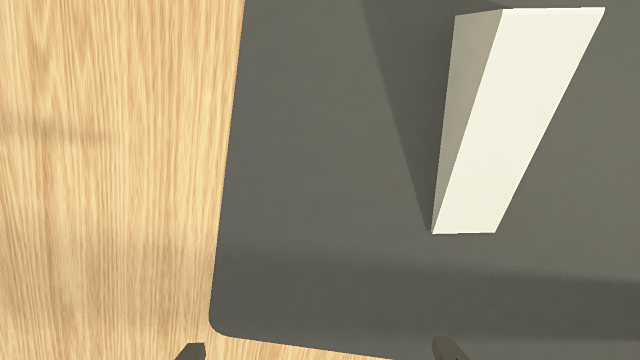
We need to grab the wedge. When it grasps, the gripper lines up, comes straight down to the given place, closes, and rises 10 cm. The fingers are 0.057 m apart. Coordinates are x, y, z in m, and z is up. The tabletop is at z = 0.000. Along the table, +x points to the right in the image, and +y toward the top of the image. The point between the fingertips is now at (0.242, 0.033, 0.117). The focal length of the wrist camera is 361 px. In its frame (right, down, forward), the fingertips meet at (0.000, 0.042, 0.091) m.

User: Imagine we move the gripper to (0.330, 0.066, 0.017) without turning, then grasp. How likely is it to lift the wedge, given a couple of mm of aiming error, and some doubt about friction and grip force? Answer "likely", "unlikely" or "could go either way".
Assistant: likely

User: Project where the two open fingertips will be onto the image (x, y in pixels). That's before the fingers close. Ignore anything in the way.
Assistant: (438, 125) and (556, 122)

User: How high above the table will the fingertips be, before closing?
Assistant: 0.017 m
